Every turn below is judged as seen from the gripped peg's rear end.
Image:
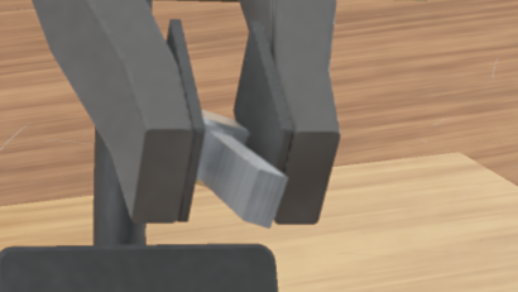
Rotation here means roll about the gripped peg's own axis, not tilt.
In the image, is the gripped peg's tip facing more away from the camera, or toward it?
Toward
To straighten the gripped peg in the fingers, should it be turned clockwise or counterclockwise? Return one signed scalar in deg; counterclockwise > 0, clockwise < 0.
-16
